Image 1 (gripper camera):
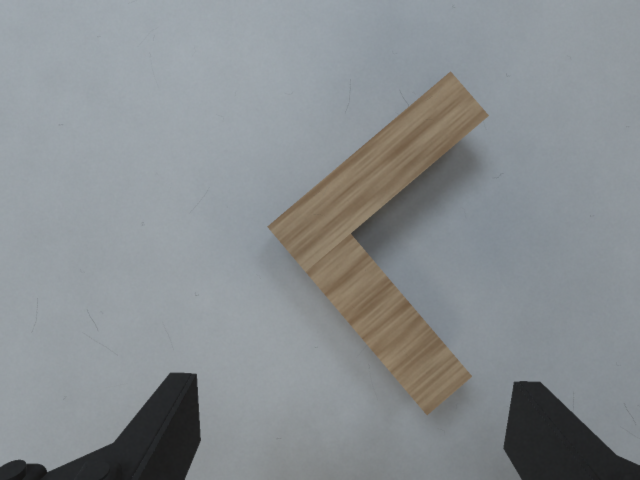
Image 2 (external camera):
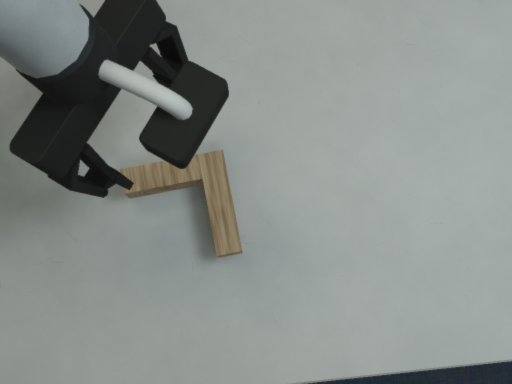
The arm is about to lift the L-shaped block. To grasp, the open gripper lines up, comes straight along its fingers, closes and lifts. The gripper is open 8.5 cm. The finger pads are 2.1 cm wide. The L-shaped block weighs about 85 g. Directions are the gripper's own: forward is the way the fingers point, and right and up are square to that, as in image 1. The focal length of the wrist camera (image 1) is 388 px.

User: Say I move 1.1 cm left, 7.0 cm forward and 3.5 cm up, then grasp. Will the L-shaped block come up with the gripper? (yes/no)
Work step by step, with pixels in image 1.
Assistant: Open fingertips: (220, 229) and (418, 234)
Their height above the table: 2.7 cm
Way in: clear.
The fingers overlap it by 0.9 cm from their tips.
Width at the pads: 4.5 cm
Once gripped, the pads press on it about 20° from head-on.
Weight: about 85 g
Center of mass: (377, 238)
The pads can hold that.
Answer: yes

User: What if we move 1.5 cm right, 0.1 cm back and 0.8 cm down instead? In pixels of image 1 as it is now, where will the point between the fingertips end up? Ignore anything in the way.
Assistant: (405, 439)

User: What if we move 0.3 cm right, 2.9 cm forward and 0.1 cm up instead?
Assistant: (355, 352)
